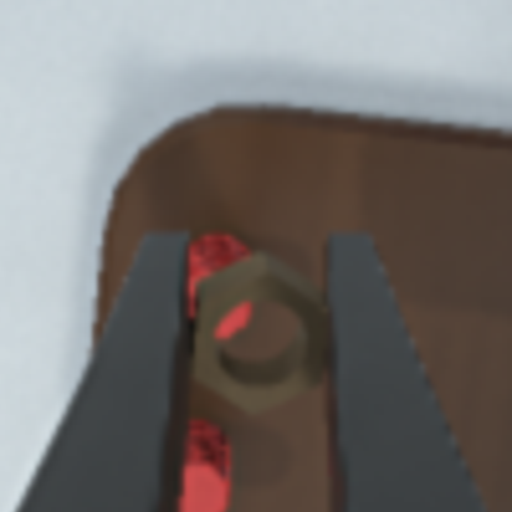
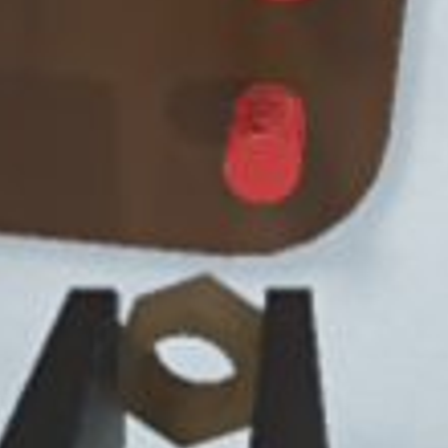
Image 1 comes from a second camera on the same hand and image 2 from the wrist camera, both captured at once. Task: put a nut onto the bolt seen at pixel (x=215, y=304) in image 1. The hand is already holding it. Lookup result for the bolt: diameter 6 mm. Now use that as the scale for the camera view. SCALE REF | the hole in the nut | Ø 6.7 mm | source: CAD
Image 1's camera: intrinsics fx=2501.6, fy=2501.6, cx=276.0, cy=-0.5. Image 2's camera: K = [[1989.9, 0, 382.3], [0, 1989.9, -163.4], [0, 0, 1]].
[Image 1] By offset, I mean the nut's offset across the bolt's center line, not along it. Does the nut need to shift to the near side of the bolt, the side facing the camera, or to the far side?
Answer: far
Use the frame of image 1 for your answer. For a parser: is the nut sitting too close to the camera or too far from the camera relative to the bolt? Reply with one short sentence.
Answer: It is too close to the camera.
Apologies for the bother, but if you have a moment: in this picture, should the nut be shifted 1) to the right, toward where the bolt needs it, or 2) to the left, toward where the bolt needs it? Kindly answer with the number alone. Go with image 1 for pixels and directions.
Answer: 2
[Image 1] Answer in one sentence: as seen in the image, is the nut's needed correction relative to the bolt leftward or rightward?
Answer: Its needed correction is leftward.
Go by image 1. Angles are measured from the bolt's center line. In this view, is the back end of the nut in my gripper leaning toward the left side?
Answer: No
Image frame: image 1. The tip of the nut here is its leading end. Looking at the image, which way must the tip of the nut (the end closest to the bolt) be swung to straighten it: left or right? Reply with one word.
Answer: right
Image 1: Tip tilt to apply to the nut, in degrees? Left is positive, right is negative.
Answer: -6°
